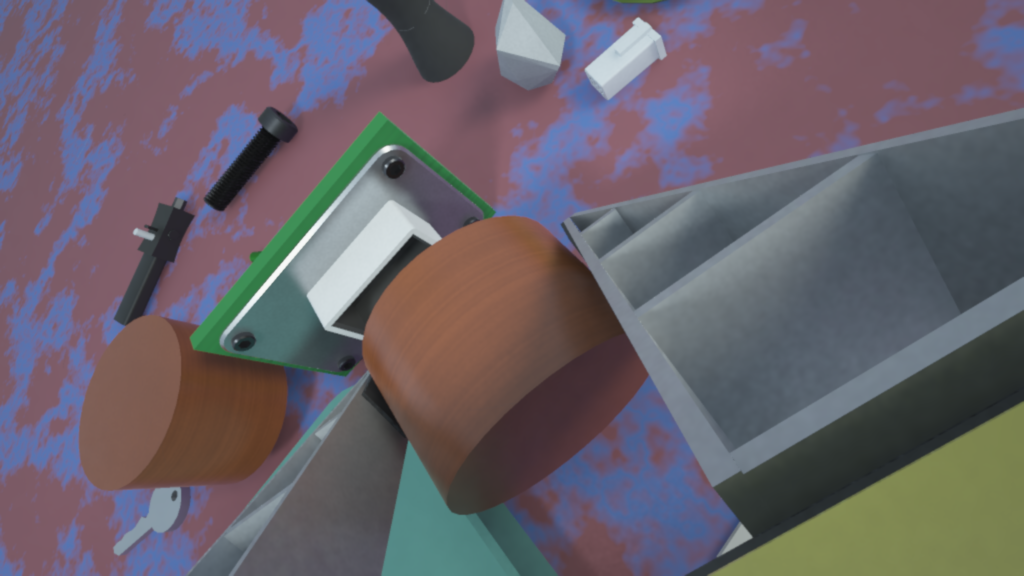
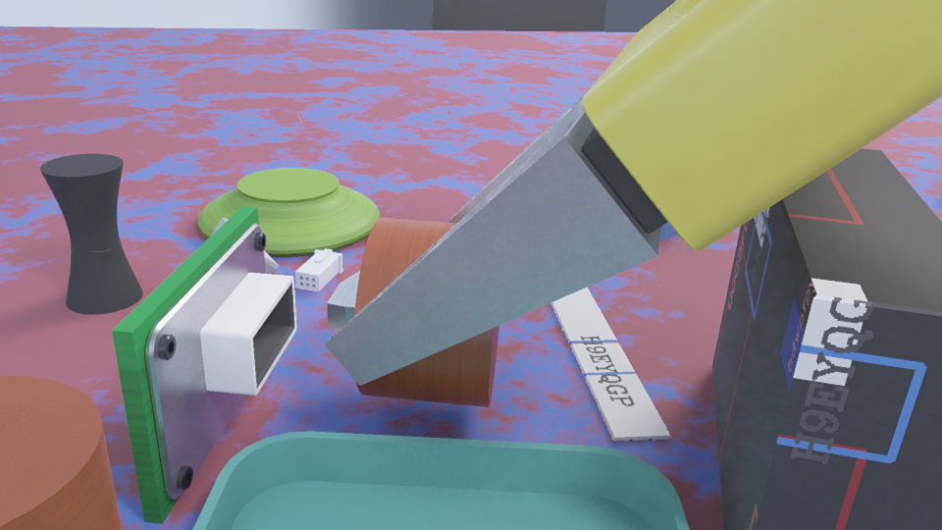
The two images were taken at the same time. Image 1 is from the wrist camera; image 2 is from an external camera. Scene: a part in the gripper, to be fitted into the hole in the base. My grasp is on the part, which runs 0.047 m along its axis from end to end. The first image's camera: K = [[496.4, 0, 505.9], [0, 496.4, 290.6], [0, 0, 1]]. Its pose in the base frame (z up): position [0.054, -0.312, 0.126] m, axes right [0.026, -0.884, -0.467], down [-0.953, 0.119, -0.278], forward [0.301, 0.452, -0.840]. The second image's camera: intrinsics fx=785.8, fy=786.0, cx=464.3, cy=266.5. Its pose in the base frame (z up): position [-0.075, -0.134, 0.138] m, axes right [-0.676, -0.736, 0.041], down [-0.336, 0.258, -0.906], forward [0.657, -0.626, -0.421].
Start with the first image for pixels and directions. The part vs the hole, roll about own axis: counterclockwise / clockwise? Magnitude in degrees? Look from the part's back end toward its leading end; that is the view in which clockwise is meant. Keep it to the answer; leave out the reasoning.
Clockwise, 3°

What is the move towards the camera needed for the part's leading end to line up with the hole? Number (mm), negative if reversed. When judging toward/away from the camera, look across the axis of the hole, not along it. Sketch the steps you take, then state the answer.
The first image: leading end at x=441, y=277, hole at x=391, y=289
The second image: leading end at x=333, y=302, hole at x=275, y=332
Let g be the gap along the axis, d the offset away from the first image's camera, and s the offset to the right in the first image
s ≈ 12.1 mm
In the first image it looks 4.3 mm out along the axis: 0.77 g + 0.64 d - 0.04 s = 4.3
In the second image it looks -10.1 mm across the axis (down is positive): 0.98 d - 0.21 s = -10.1
Solving: g = 12.6 mm, d = -7.7 mm
=> -7.7

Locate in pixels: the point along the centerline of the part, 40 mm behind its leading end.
x=540, y=400

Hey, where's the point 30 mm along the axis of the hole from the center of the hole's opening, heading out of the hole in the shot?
x=447, y=370

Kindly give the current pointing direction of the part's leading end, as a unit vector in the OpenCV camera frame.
[-0.56, -0.64, 0.52]

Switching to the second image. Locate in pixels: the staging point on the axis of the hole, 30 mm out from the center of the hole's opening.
x=384, y=342

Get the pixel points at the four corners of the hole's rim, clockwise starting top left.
x=291, y=286, x=293, y=326, x=257, y=383, x=254, y=339

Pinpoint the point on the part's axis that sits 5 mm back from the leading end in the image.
x=351, y=303

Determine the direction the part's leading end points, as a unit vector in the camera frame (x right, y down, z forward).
[-0.99, -0.08, 0.08]

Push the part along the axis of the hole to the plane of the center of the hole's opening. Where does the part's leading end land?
x=290, y=298

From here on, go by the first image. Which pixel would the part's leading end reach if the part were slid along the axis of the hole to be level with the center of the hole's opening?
x=417, y=246

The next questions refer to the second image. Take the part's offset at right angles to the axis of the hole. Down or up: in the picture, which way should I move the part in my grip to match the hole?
down
